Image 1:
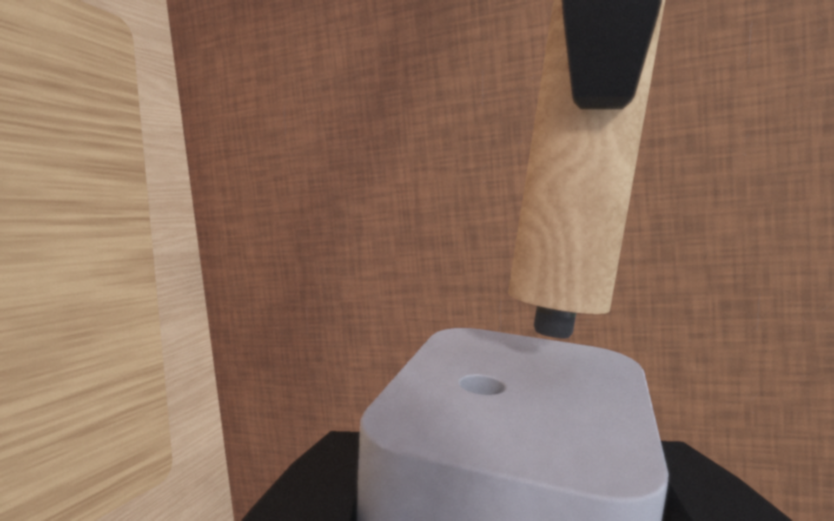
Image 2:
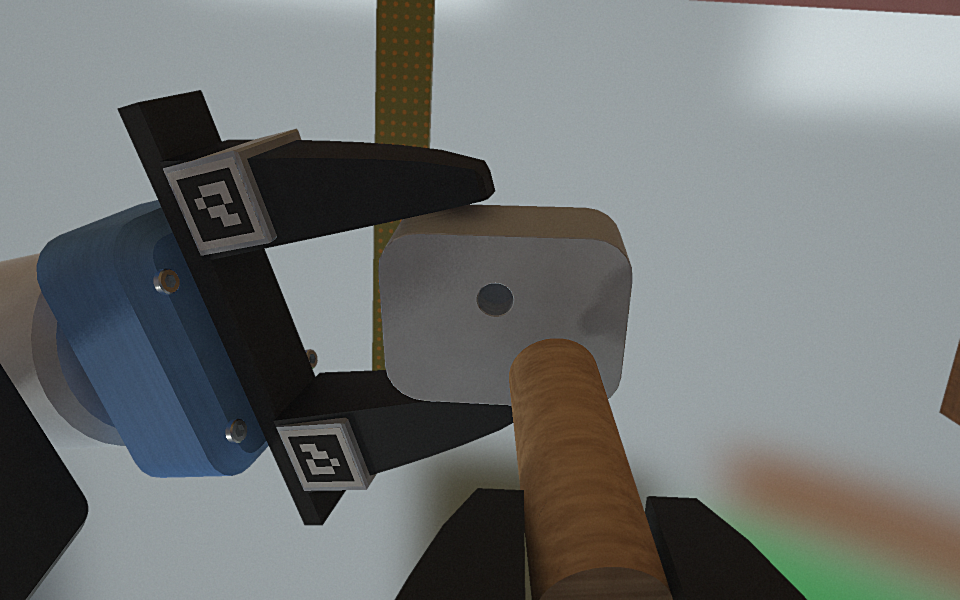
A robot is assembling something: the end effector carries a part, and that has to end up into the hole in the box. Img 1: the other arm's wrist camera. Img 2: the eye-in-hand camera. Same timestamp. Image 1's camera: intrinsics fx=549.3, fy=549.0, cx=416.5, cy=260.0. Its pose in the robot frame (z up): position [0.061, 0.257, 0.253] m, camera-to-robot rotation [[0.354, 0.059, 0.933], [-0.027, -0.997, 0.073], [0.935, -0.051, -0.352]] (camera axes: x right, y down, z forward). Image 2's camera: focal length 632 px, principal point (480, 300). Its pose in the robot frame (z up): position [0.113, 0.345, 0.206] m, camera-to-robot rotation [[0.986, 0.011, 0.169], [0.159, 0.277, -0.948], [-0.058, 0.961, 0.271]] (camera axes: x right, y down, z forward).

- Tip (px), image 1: (552, 333)
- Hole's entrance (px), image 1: (482, 384)
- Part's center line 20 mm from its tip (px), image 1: (575, 193)
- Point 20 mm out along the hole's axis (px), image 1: (495, 235)
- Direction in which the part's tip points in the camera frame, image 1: [-0.13, 0.98, 0.12]
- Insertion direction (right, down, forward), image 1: [-0.06, 0.98, 0.21]
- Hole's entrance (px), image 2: (495, 300)
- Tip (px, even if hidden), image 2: (549, 359)
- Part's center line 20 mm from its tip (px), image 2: (567, 441)
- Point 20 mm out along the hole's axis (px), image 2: (486, 362)
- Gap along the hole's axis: 5.3 mm
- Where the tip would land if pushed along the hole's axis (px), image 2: (549, 343)
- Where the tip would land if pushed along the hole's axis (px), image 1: (548, 368)
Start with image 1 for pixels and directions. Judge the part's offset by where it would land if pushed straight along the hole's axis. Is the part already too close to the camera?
No
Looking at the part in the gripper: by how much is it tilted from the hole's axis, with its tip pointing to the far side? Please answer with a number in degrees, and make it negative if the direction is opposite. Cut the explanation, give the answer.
-6
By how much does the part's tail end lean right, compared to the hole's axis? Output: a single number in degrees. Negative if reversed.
+3
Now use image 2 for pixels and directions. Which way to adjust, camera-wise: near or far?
Near.
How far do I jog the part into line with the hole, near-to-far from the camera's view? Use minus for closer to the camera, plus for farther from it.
-7.7 mm
